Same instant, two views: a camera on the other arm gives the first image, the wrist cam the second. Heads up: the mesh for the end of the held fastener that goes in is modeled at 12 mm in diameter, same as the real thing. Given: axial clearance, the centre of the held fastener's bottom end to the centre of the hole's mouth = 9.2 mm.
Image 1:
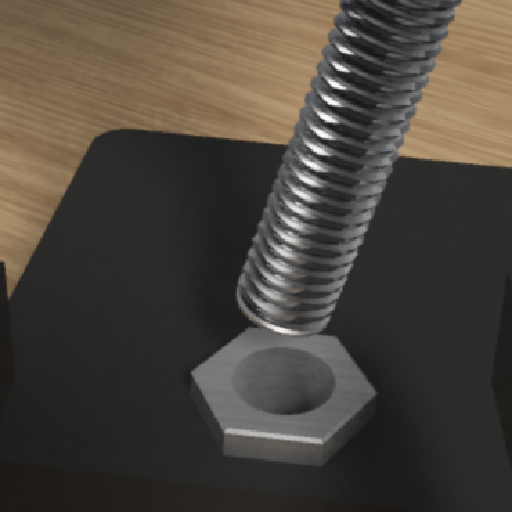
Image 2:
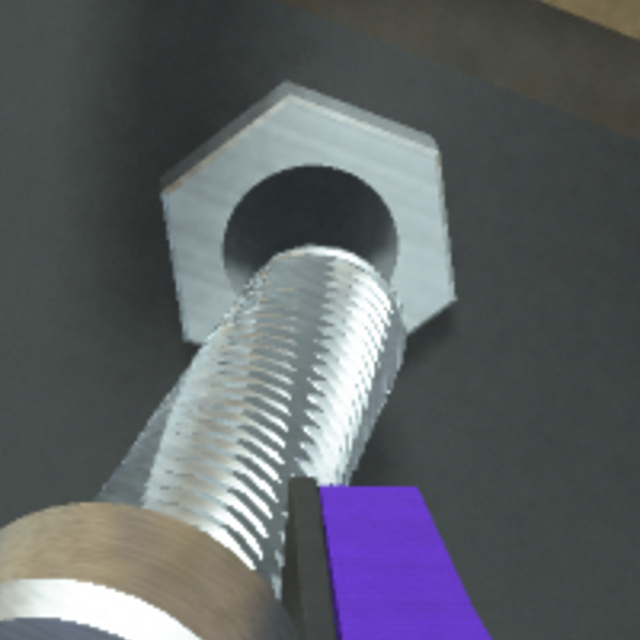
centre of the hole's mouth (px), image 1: (283, 379)
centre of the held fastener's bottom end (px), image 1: (281, 308)
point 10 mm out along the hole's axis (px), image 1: (288, 314)
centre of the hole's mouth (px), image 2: (310, 249)
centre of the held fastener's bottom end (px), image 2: (322, 326)
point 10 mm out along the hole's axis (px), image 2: (321, 298)
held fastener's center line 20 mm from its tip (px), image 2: (262, 432)
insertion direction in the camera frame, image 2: [-0.03, -0.36, 0.93]
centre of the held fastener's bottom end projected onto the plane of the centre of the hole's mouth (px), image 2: (312, 280)
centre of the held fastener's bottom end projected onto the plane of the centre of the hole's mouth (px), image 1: (277, 367)

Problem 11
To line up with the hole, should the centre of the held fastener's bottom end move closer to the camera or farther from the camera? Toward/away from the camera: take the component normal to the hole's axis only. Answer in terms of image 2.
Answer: closer

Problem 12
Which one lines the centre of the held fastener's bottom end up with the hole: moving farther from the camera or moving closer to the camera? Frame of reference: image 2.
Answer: closer

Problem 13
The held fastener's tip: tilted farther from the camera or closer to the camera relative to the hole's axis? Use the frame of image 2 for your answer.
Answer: farther

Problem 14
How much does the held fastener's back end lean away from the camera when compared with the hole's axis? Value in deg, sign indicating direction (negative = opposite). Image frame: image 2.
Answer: -6

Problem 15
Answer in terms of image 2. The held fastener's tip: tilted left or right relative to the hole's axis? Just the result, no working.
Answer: right
